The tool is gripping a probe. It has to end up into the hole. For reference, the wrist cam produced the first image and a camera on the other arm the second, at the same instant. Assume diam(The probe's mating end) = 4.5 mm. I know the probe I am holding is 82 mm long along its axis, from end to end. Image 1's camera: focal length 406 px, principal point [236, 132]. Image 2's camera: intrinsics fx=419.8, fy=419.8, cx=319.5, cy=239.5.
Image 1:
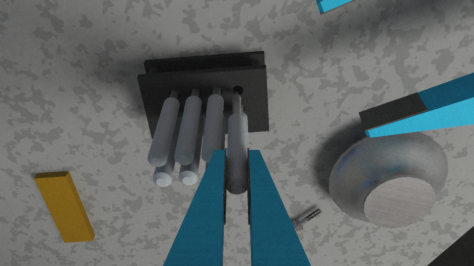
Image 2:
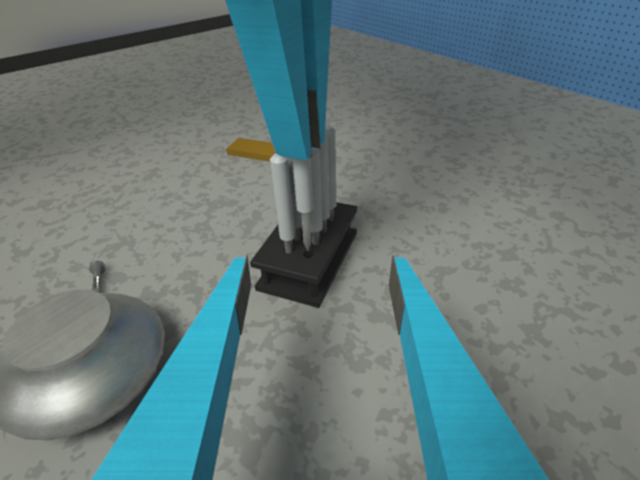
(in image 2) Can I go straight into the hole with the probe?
Yes. It's lined up and straight, so guide it straight in.
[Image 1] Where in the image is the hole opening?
[237, 90]
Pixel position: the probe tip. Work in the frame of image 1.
[236, 92]
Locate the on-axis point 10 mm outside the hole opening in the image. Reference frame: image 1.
[237, 99]
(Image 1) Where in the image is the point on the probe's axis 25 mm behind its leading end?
[236, 115]
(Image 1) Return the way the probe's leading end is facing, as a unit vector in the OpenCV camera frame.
[0.00, -0.55, 0.83]
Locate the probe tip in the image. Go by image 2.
[308, 250]
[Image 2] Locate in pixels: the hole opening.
[308, 254]
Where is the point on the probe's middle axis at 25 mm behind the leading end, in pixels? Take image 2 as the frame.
[305, 216]
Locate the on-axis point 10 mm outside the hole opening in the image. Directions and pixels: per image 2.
[307, 241]
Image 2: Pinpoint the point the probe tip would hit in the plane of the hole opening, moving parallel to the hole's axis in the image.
[308, 253]
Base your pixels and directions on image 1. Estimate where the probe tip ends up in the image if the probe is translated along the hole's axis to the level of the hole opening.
[236, 90]
